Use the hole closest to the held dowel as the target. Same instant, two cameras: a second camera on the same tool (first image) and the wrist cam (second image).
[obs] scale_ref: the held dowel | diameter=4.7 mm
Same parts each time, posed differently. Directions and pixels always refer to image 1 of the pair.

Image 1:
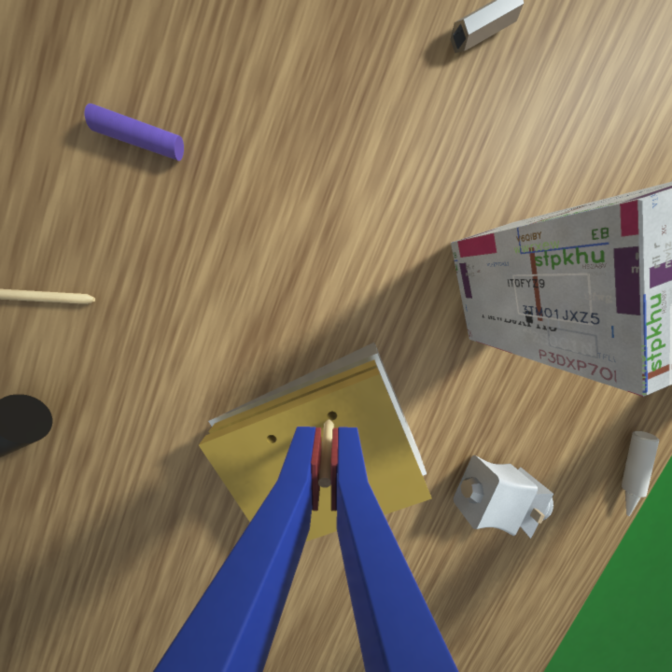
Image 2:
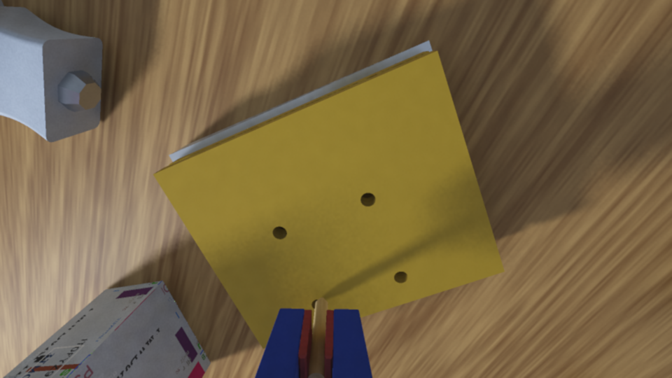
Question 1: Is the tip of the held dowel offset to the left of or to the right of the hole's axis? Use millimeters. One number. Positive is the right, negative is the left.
-1
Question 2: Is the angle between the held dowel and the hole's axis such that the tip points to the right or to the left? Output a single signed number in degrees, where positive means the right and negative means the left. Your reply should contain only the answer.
1
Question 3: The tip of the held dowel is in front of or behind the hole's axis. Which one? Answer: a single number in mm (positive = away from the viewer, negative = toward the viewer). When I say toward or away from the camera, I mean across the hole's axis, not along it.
3
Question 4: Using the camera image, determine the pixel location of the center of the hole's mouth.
[332, 415]
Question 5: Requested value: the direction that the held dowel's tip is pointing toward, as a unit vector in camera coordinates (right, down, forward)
[0.01, -0.31, 0.95]

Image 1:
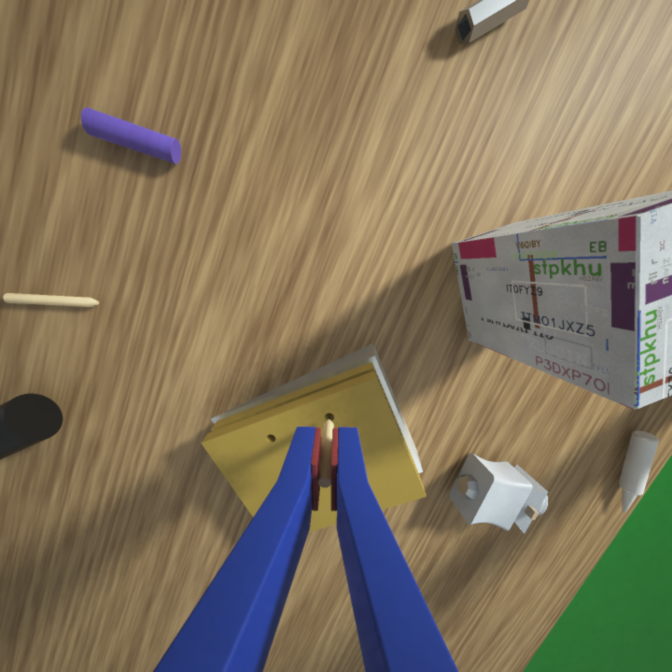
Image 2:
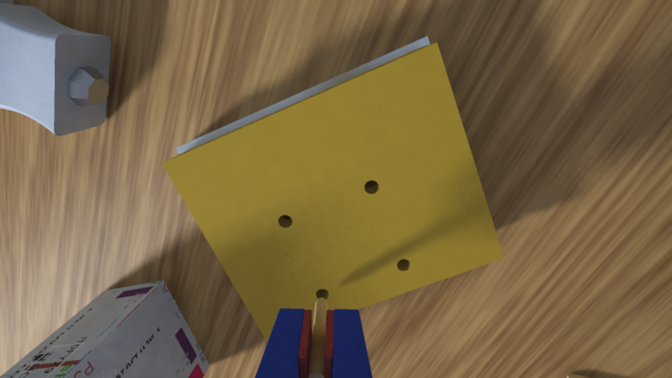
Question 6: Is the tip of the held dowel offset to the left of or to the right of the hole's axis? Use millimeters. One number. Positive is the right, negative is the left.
0
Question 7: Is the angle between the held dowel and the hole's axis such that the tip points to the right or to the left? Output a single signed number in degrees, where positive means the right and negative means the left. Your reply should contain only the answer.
0
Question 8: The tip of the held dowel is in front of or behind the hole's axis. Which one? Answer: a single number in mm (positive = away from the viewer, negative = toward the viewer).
0
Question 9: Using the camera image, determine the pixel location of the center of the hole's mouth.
[329, 417]
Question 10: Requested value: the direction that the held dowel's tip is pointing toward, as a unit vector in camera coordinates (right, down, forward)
[0.01, -0.31, 0.95]

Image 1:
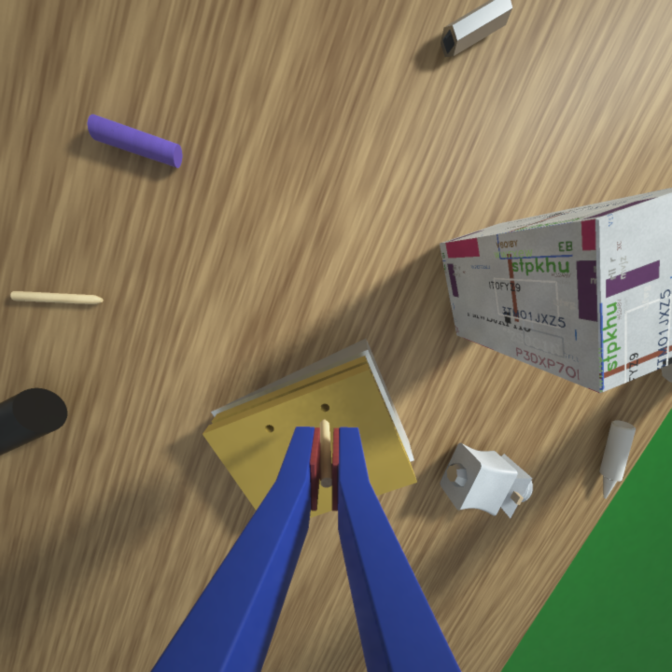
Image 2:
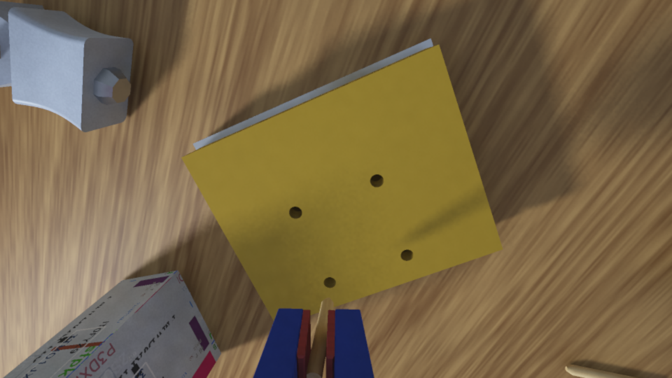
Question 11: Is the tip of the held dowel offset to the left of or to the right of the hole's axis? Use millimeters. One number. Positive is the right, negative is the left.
0
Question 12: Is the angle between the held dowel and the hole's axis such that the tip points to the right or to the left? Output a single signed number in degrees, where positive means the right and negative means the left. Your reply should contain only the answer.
-4
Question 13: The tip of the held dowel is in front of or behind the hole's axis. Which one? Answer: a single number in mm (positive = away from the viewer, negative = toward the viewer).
0
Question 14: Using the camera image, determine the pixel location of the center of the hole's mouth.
[325, 407]
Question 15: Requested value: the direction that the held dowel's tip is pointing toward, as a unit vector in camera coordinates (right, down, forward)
[-0.08, -0.31, 0.95]
